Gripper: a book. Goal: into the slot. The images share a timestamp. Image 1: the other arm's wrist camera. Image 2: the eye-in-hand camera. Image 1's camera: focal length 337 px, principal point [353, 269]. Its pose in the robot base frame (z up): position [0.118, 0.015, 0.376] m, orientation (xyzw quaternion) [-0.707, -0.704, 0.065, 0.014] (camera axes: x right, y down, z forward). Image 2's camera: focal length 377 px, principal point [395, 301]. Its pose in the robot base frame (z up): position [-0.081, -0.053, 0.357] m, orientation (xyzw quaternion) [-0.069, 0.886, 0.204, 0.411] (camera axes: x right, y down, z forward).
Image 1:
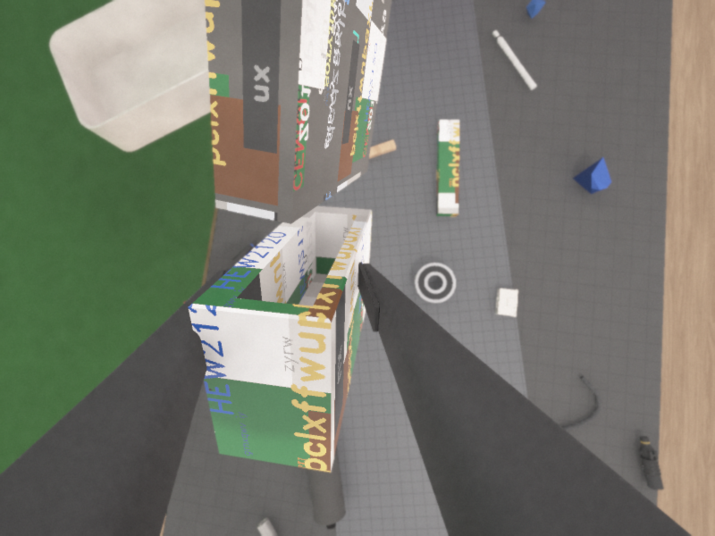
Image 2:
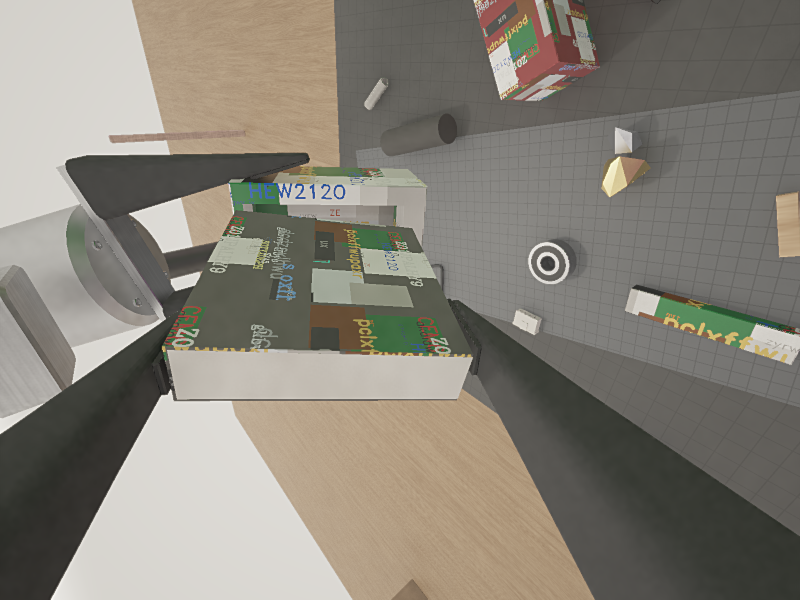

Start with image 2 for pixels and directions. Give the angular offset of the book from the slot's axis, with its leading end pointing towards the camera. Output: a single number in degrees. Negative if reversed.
6

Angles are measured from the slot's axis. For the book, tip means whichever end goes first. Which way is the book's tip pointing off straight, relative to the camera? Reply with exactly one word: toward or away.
toward

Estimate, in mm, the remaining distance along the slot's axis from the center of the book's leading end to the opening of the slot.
21.9 mm

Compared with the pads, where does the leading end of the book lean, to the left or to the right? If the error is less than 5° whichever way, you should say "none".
none

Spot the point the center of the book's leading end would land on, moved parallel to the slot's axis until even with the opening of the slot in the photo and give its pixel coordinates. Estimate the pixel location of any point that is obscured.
[326, 225]

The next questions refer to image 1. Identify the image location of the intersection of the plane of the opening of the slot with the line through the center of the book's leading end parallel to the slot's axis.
[315, 244]

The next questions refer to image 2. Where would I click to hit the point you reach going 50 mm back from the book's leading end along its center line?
[327, 294]

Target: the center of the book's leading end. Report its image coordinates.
[327, 238]

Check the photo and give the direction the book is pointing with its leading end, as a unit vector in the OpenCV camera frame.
[-0.15, -0.55, 0.82]

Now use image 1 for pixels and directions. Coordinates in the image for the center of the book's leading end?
[314, 184]

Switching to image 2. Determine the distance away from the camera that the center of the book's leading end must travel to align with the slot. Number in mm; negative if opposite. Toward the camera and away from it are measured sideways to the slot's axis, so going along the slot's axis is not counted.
-0.5

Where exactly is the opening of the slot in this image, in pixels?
[326, 224]

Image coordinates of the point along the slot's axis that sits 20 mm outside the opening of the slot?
[327, 236]

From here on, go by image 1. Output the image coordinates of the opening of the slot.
[314, 244]

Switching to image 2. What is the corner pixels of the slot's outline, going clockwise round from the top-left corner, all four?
[242, 203], [404, 205], [402, 242], [248, 242]

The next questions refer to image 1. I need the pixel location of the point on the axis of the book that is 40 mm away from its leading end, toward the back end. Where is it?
[324, 45]

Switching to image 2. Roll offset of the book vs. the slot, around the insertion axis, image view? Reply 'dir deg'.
cw 6

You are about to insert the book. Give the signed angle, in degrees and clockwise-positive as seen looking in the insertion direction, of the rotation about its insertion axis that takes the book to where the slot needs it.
-6°

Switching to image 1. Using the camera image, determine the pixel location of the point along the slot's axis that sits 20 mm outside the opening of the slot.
[312, 190]

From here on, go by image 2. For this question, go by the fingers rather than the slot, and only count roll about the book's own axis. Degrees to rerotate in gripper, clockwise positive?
-6°

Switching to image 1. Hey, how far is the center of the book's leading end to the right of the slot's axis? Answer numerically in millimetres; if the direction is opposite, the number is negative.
0.5
